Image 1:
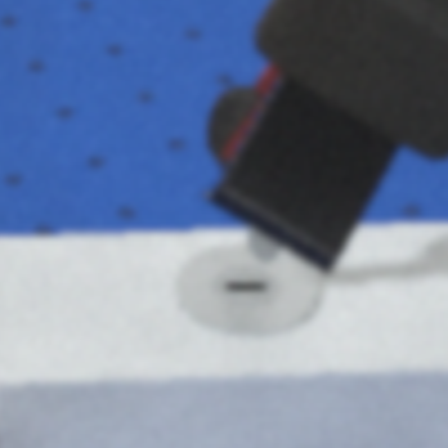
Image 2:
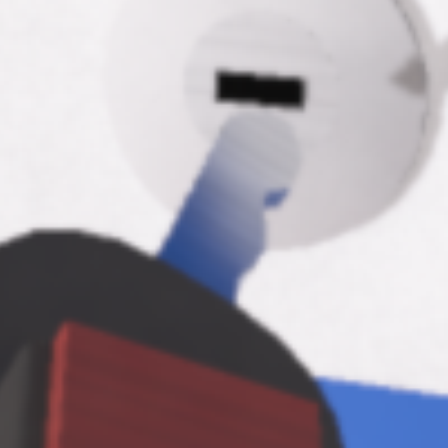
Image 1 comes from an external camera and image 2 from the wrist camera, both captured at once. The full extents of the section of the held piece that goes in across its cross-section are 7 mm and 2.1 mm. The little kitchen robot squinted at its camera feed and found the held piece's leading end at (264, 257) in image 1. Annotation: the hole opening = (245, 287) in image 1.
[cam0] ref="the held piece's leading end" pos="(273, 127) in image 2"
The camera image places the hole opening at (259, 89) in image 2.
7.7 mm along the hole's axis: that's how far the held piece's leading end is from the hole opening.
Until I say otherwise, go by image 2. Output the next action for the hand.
Swing the held piece's back end 16° toward the top of the picture, pivoting on its leading end. Roll it 30° counterclockwise, as seen from its back end. Move the held piece 3.0 mm left and 0.8 mm toward the top of the picture. Then push it straight in.
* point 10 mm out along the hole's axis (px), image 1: (248, 246)
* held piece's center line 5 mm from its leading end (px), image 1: (266, 242)
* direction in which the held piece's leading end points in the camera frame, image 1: [0.08, 0.60, 0.80]
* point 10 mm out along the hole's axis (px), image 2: (227, 121)
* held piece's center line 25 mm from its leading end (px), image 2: (178, 327)
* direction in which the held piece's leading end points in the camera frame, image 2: [0.31, -0.38, 0.87]
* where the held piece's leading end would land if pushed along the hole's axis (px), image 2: (296, 102)
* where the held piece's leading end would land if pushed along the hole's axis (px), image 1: (262, 289)
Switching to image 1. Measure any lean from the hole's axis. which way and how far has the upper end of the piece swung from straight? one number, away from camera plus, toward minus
-16°
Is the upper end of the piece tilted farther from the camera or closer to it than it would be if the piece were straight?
closer
